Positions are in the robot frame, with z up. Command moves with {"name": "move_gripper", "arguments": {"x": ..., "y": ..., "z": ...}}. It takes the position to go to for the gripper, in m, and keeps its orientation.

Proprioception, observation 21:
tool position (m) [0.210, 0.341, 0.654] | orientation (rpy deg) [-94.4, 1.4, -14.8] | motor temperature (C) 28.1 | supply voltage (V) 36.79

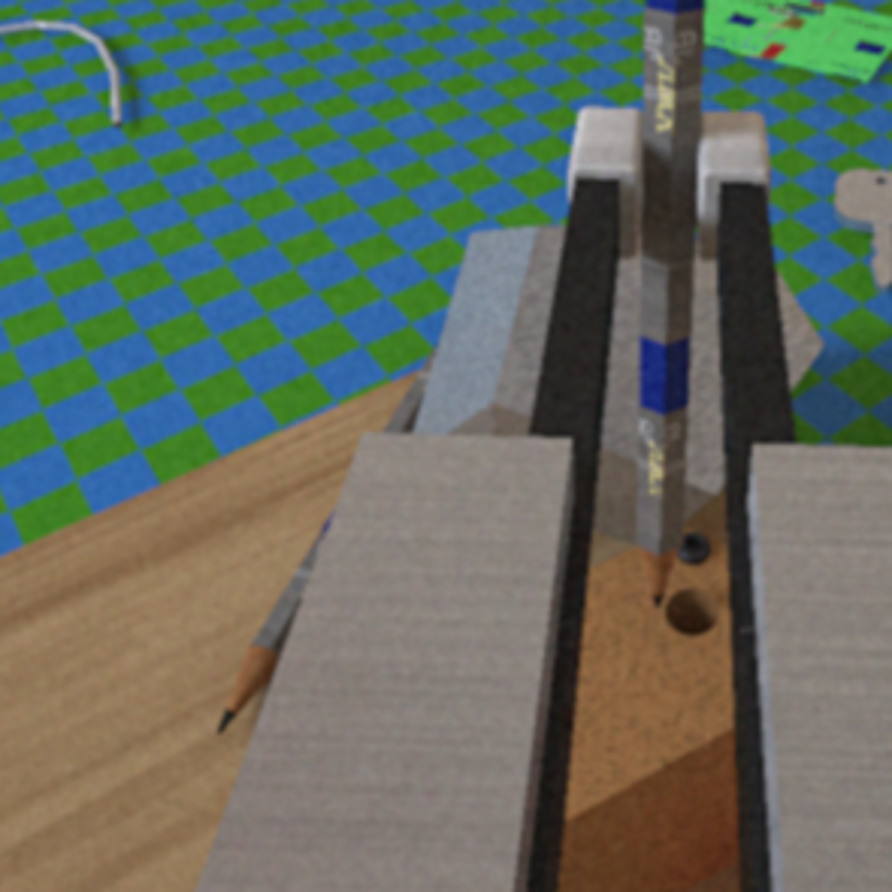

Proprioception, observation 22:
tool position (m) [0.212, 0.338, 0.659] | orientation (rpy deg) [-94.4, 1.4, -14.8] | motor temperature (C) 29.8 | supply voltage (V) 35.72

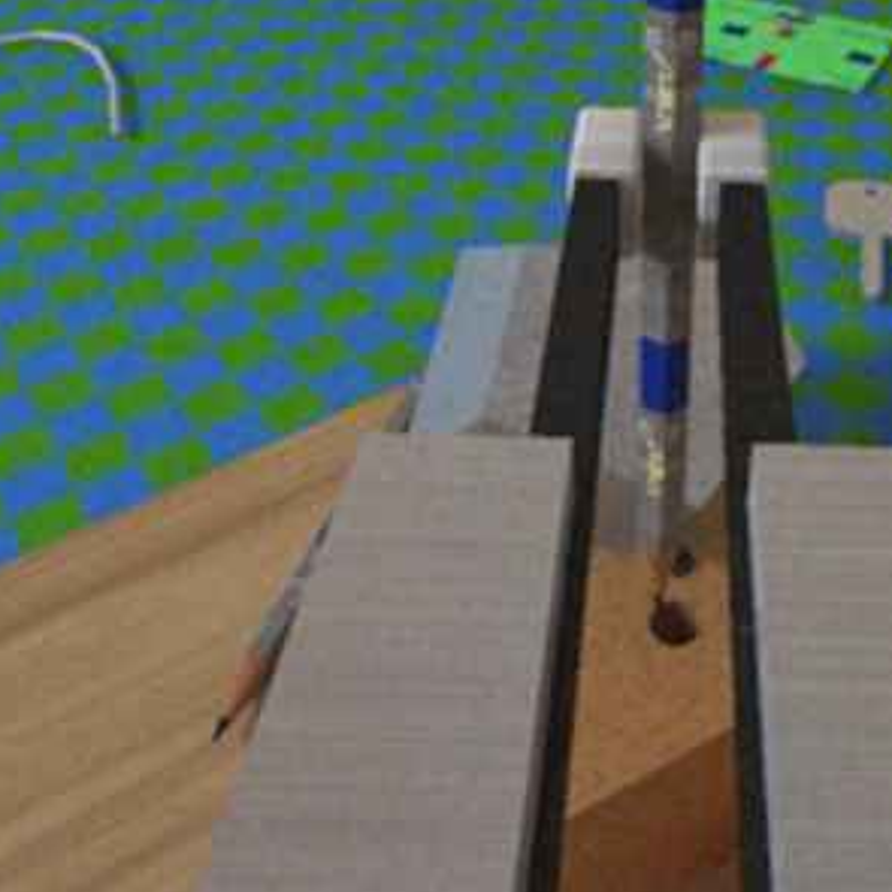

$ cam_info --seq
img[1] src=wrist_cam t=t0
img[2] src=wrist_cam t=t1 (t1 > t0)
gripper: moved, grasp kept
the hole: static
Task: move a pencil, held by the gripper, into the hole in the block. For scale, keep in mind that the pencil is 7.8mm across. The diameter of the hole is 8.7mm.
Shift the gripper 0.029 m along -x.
{"name": "move_gripper", "arguments": {"x": 0.183, "y": 0.338, "z": 0.659}}
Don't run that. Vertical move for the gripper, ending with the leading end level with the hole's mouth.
{"name": "move_gripper", "arguments": {"x": 0.212, "y": 0.338, "z": 0.651}}
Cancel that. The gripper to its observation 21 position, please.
{"name": "move_gripper", "arguments": {"x": 0.210, "y": 0.341, "z": 0.654}}
